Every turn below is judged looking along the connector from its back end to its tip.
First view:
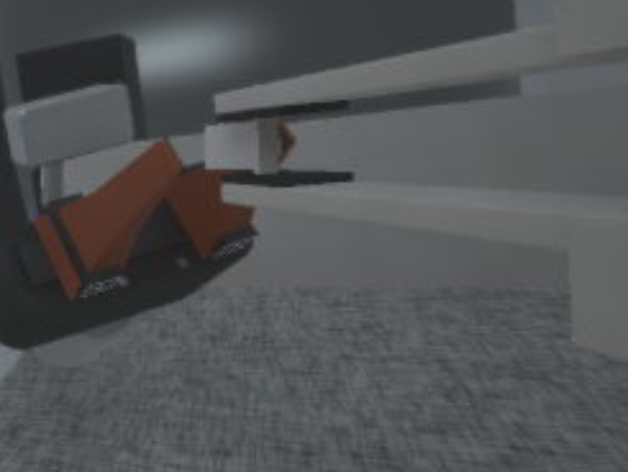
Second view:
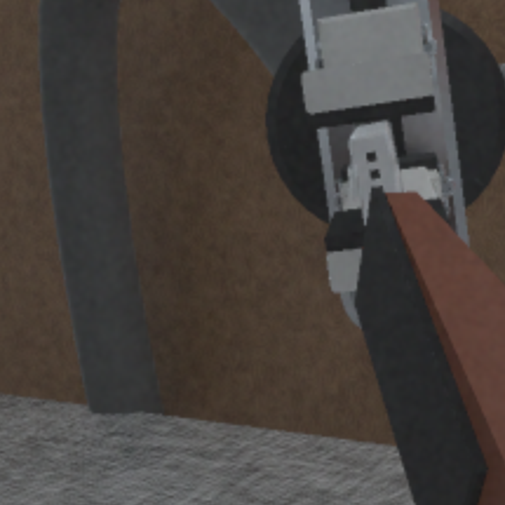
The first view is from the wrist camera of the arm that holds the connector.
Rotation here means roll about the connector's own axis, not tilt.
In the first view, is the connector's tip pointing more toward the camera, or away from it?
away
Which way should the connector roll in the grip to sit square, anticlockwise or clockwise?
anticlockwise
